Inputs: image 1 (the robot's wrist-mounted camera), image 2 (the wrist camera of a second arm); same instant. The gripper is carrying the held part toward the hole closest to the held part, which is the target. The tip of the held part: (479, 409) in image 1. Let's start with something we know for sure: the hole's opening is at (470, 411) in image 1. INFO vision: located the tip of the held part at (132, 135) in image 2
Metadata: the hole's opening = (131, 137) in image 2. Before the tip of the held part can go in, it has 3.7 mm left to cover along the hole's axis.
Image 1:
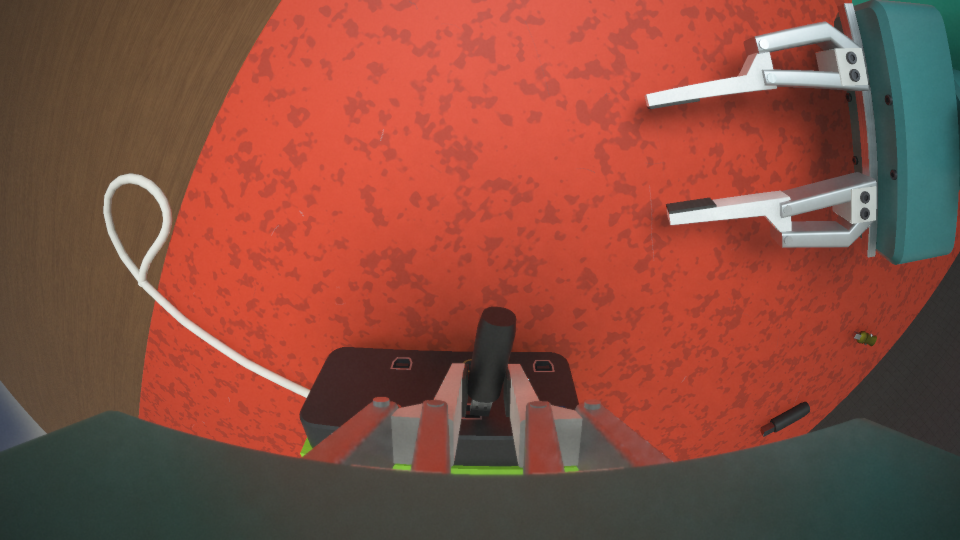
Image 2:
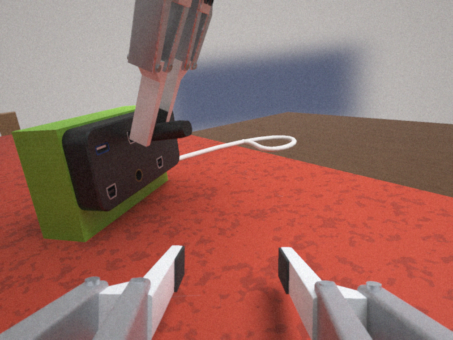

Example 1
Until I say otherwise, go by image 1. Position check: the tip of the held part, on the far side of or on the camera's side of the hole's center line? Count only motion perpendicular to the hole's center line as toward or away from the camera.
Camera's side
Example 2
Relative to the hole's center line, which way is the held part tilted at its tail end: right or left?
Right
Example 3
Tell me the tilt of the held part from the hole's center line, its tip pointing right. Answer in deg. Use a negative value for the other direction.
-7
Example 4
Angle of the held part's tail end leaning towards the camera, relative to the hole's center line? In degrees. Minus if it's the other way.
+5
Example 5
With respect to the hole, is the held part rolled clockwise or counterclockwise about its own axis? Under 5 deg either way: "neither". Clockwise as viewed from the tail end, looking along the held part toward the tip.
neither
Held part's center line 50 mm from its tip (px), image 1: (498, 320)
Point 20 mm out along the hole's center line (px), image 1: (469, 378)
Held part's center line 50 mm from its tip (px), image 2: (185, 128)
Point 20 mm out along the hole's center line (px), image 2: (153, 136)
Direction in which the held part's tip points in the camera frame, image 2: [-0.89, 0.04, 0.45]
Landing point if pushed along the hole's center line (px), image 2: (128, 135)
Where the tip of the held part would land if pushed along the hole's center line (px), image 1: (479, 415)
